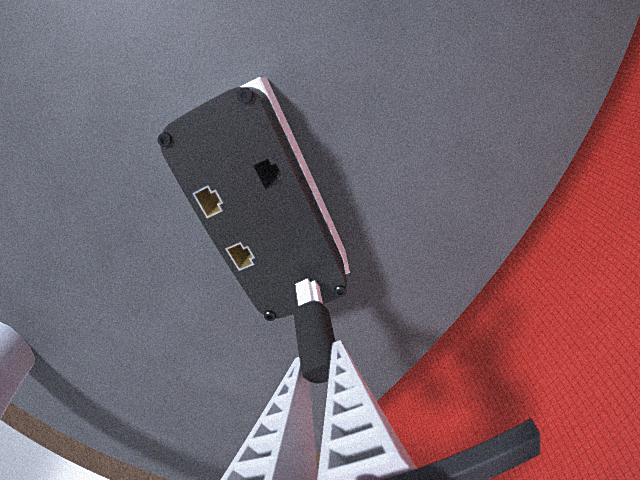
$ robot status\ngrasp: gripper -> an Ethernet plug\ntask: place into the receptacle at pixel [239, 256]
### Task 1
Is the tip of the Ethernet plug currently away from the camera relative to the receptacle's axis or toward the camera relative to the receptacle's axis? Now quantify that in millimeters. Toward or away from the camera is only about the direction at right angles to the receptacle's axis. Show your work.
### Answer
Leading end at [307, 287], receptacle at [239, 256]
Gap along the axis ≈ 6.3 mm
Pushed straight in, it lands at [307, 280]
Its miss has a component of 12.6 px away from the camera
Scale that way ≈ 1.67 px/mm
Offset = 12.6 / 1.67 = 7.5 mm
=> away, 7.5 mm
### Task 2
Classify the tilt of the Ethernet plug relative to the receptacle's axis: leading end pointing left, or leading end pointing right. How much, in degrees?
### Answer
left, 9 degrees
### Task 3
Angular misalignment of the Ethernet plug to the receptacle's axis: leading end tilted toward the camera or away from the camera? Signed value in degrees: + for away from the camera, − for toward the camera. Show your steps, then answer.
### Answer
Leading end at [307, 287]
30 mm back along its center line: [315, 338]
If it were straight, that would be at [307, 328]
The difference has a component of 10.9 px away from the camera
At about 1.69 px/mm, that's 10.9 / 1.69 = 6.4 mm
Its back end leans asin(6.4 / 30) = 12° that way, so its leading end points toward the camera
=> -12
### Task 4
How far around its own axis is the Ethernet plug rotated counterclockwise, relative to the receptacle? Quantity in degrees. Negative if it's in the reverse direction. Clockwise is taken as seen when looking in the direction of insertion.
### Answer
6
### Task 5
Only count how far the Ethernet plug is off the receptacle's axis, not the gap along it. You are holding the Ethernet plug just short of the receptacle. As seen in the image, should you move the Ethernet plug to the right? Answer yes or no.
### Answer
No
